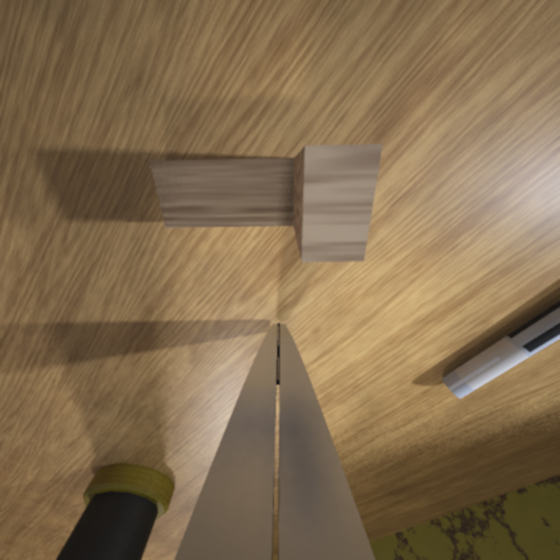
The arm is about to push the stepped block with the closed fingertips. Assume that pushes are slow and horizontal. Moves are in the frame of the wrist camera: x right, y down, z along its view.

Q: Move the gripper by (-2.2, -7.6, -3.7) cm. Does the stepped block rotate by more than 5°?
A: Yes.

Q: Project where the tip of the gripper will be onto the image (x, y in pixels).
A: (235, 199)

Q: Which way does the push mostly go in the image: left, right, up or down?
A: up
